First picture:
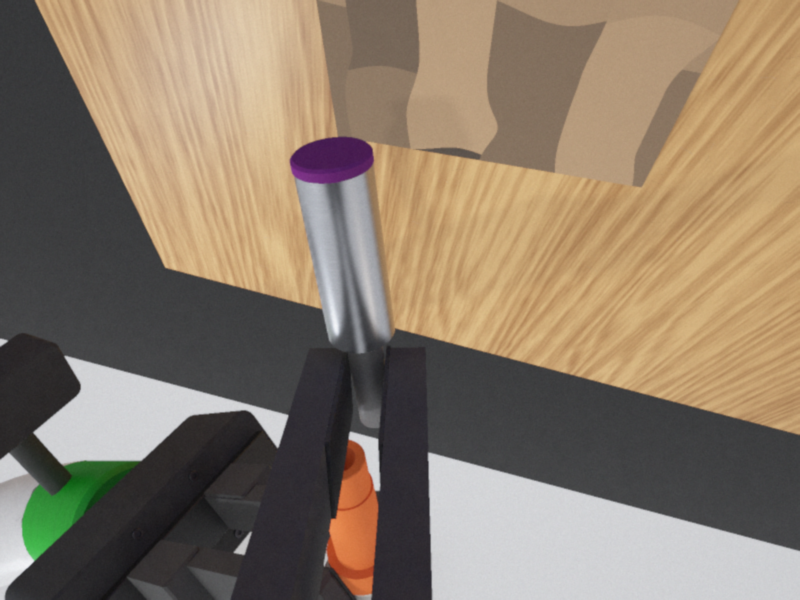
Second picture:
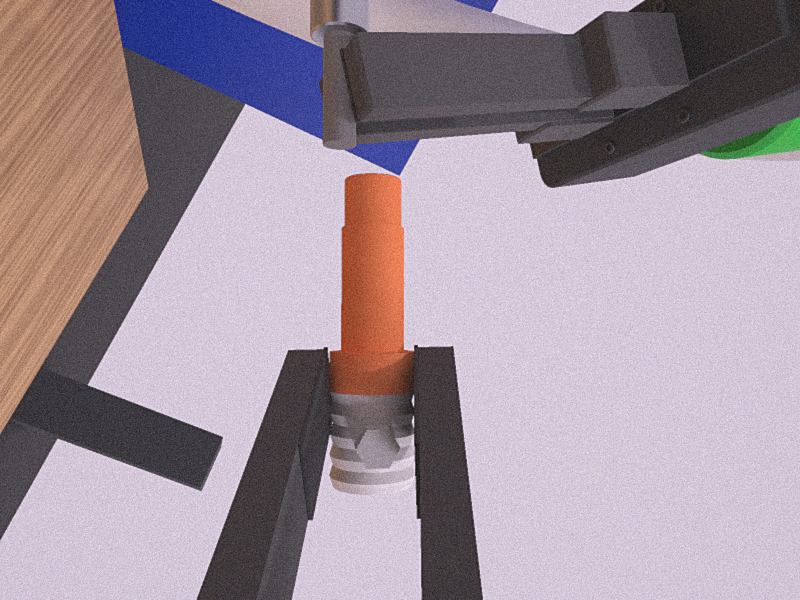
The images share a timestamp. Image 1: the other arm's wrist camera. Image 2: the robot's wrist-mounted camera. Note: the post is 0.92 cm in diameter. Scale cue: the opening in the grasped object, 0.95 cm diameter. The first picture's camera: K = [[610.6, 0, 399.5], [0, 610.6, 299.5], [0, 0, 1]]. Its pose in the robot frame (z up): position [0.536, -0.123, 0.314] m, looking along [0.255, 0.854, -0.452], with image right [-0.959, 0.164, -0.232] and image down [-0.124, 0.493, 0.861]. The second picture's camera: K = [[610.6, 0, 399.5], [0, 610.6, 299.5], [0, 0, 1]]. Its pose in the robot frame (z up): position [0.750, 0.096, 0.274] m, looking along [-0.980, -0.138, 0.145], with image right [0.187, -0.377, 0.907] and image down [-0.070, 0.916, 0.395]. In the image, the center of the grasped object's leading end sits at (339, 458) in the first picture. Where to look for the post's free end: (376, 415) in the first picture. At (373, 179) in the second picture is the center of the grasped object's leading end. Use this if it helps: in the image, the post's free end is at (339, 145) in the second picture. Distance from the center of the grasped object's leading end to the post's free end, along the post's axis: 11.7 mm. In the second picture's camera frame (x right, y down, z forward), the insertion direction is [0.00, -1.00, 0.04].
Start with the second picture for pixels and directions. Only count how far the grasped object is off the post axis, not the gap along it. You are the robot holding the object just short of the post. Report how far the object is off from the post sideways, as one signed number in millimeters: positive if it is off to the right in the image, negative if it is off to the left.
+9 mm
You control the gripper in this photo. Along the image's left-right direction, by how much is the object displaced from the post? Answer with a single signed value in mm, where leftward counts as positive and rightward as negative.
-9 mm
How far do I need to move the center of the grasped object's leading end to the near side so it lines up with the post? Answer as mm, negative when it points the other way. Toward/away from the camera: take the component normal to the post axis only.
-9
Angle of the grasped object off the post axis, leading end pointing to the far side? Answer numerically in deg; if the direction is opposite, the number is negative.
0
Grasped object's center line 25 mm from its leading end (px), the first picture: (351, 509)
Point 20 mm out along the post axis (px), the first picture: (384, 460)
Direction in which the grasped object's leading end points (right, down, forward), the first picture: [-0.09, -0.79, -0.60]
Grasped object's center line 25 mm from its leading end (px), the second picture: (372, 273)
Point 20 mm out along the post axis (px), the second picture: (339, 216)
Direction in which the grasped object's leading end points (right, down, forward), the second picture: [0.00, -1.00, 0.04]
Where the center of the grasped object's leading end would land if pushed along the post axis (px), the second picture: (373, 136)
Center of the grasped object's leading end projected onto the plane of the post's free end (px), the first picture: (332, 431)
